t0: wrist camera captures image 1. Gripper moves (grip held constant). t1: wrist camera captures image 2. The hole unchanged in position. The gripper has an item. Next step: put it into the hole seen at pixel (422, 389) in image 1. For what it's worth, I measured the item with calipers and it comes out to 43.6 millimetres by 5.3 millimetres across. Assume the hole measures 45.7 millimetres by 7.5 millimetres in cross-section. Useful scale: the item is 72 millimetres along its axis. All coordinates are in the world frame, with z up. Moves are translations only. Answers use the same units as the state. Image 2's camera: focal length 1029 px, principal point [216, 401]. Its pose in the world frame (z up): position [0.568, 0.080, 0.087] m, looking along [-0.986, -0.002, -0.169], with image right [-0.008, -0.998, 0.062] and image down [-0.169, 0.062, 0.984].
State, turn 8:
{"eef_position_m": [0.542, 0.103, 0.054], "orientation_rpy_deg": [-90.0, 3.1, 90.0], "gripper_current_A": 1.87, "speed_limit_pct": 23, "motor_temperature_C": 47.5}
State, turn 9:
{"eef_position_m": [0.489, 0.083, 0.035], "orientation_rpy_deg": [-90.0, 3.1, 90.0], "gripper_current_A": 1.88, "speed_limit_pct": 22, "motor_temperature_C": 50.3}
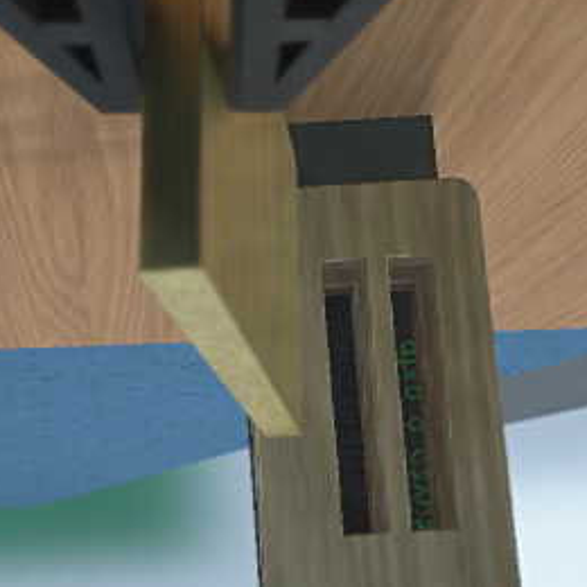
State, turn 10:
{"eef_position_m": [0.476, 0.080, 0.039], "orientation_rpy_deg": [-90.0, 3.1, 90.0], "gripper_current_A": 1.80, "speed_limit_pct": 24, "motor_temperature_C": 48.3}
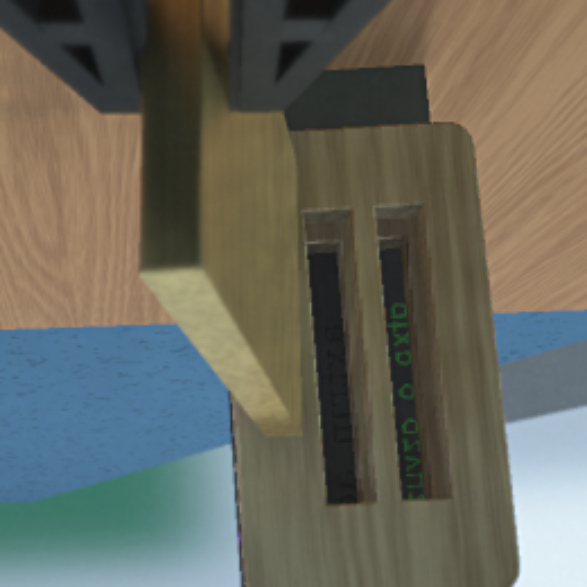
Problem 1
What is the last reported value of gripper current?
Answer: 1.80 A

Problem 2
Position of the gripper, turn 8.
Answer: [0.542, 0.103, 0.054]
